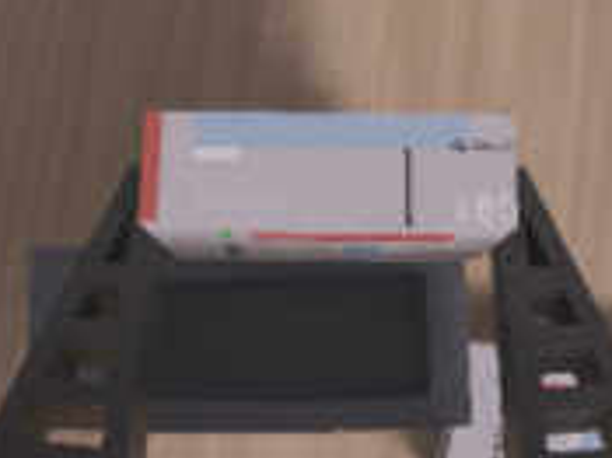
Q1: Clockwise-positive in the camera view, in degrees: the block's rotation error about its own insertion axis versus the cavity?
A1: 2.2°
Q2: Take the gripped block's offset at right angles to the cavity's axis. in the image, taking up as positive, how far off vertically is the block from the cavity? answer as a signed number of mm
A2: +19 mm
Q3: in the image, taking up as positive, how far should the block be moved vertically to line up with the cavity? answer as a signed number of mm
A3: -19 mm
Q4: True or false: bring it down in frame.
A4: True
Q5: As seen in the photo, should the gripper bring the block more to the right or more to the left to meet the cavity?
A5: It should bring it more to the left.
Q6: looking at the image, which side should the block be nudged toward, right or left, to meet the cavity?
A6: left
